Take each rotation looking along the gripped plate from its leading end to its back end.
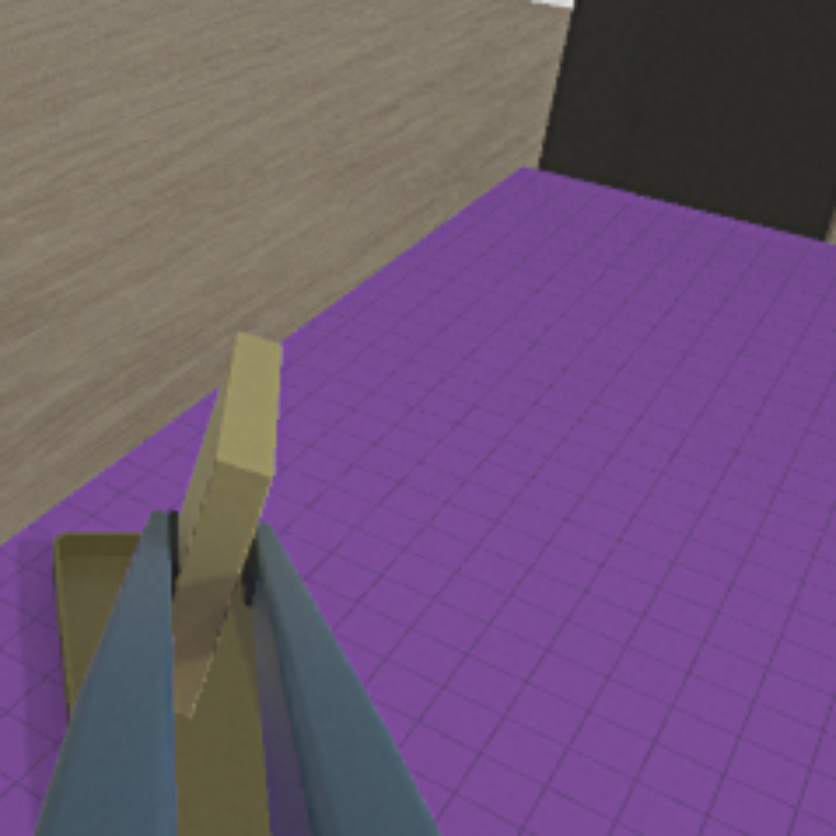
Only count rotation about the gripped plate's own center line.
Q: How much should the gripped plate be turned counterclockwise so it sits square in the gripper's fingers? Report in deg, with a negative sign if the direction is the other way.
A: -10
